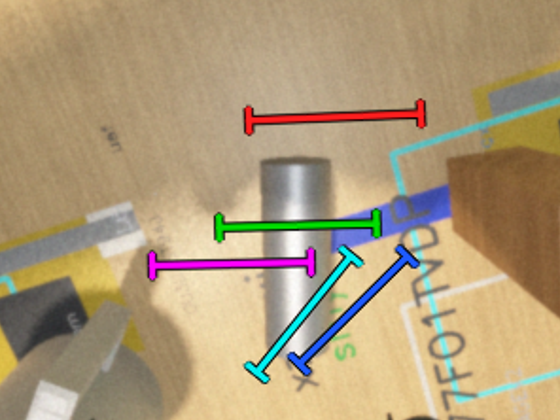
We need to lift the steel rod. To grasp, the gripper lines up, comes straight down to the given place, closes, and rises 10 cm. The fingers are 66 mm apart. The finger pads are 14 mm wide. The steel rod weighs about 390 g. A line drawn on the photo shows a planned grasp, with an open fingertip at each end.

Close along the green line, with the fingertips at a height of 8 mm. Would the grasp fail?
No.
